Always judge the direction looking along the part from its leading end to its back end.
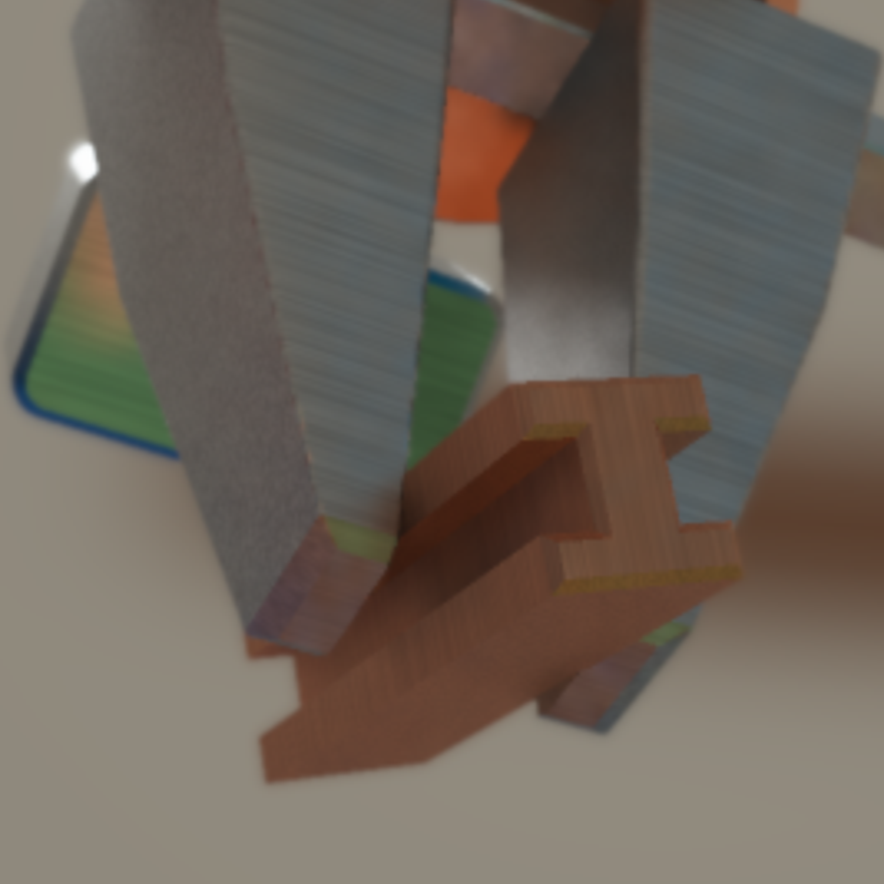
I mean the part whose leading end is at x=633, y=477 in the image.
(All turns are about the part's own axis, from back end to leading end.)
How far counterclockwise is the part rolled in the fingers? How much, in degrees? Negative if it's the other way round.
21.0
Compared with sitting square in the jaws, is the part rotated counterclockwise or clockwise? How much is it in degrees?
21.0° counterclockwise
